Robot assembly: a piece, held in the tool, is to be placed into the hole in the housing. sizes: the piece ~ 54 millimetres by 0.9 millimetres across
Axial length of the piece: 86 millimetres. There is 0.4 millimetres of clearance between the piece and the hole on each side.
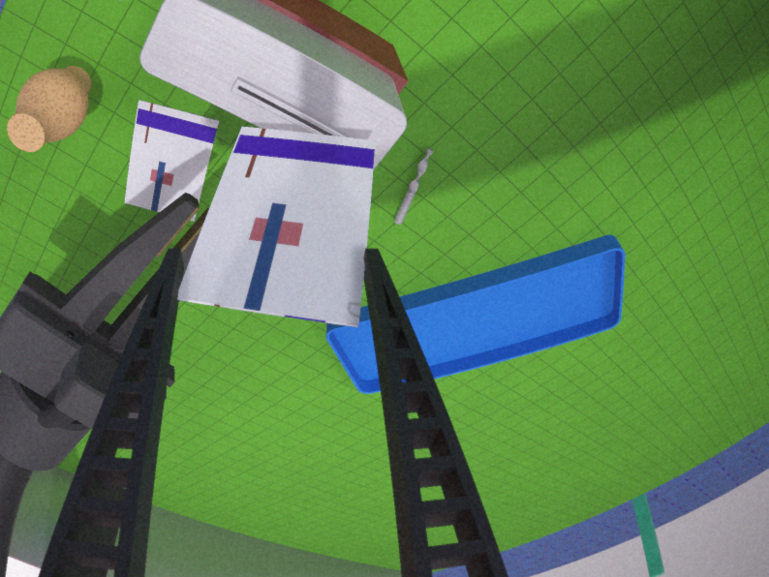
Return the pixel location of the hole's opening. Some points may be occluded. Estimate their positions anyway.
(298, 119)
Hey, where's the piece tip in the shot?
(307, 133)
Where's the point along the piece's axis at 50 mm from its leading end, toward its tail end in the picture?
(286, 223)
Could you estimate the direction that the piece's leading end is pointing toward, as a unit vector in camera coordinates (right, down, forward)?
[0.19, -0.76, 0.63]
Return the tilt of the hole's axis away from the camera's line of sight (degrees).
26 degrees
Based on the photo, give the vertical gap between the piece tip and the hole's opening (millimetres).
5 mm
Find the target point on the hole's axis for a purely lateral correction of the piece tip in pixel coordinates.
(297, 124)
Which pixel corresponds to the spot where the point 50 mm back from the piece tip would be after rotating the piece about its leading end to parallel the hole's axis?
(303, 206)
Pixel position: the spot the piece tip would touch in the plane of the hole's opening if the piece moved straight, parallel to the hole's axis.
(308, 128)
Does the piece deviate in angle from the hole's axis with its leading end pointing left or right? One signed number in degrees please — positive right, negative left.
6
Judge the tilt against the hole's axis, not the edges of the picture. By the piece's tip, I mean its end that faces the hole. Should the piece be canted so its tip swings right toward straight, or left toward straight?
Left
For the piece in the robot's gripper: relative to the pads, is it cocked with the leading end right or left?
Right
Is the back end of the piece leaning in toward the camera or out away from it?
away
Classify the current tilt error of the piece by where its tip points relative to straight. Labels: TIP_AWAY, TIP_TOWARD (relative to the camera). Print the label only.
TIP_TOWARD
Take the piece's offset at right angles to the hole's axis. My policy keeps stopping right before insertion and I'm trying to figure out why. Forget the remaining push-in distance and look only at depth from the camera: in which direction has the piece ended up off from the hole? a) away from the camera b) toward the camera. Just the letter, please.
a
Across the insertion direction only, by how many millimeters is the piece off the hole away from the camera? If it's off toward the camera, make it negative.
+4 mm
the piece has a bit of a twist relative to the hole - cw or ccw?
ccw
